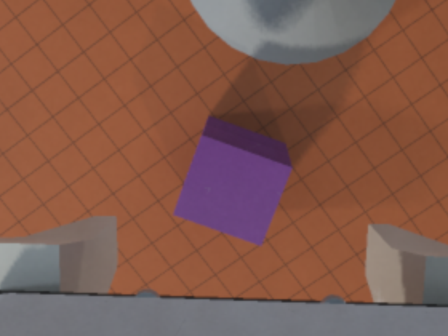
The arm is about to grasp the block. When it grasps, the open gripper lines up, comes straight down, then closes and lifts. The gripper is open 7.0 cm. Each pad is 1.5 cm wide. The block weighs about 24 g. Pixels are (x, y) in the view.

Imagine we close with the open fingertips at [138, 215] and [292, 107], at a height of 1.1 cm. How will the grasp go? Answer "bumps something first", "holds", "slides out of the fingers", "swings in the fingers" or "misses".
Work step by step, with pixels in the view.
Way in: clear.
The fingers overlap it by 1.8 cm from their tips.
Width at the pads: 3.9 cm
Once gripped, the pads press on it about 10° from head-on.
Weight: about 24 g
Center of mass: [233, 176], 0.8 cm horizontally from the middle of where it's gripped
The pads can hold that.
Answer: holds
